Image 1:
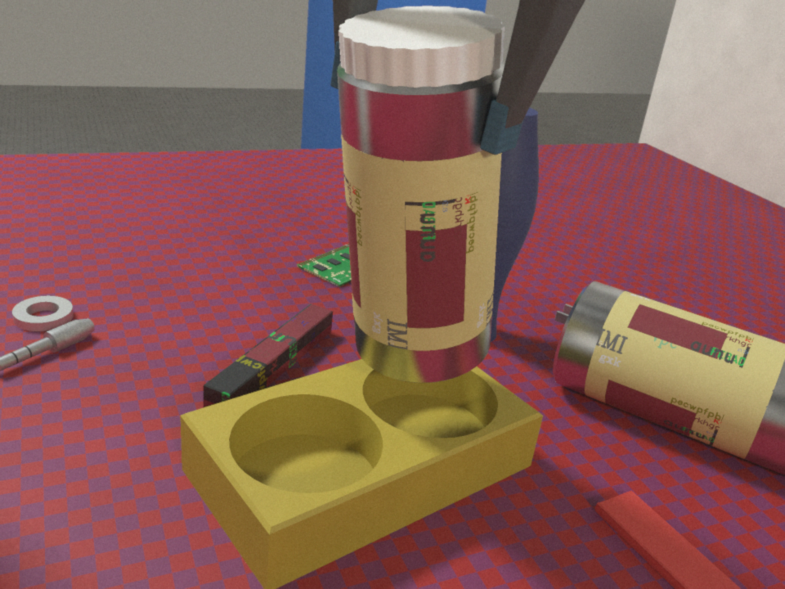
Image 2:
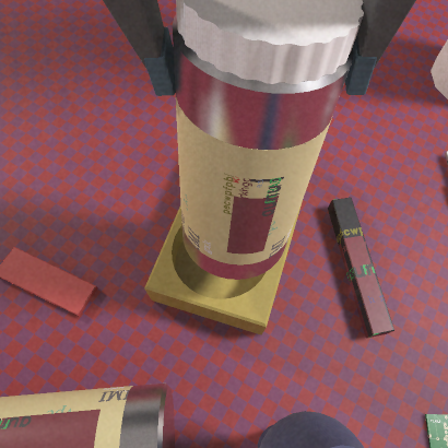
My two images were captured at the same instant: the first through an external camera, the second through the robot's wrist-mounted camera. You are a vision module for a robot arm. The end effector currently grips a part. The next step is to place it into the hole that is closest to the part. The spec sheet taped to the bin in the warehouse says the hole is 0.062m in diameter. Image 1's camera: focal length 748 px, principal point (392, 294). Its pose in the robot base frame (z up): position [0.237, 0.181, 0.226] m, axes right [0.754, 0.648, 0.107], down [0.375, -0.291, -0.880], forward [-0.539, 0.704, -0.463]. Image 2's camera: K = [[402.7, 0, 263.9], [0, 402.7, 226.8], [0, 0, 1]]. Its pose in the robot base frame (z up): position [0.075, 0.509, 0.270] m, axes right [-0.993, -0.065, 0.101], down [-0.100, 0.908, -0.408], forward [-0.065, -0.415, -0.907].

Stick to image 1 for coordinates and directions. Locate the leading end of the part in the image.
(422, 342)
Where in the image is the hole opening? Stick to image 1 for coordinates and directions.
(430, 394)
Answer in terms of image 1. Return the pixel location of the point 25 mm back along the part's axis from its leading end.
(422, 295)
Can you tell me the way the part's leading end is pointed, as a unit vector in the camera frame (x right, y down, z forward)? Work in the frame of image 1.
[0.03, 0.83, 0.56]
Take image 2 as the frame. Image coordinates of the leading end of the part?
(235, 234)
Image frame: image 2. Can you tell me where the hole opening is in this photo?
(221, 250)
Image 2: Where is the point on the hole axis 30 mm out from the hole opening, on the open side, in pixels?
(222, 231)
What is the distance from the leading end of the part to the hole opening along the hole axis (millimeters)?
25
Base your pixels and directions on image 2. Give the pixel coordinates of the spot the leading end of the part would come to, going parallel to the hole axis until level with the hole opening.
(233, 249)
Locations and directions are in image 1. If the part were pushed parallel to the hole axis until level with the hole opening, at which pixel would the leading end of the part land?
(416, 388)
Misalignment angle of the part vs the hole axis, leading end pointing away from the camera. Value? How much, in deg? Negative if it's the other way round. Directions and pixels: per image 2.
-10
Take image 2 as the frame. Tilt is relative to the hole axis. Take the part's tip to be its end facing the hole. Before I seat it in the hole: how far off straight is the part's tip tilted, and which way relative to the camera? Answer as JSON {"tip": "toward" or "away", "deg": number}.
{"tip": "toward", "deg": 10}
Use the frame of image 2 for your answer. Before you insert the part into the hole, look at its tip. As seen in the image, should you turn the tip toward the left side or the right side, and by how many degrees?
The right side, 2 degrees
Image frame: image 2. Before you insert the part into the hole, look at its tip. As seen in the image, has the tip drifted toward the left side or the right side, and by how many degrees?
The left side, 2 degrees
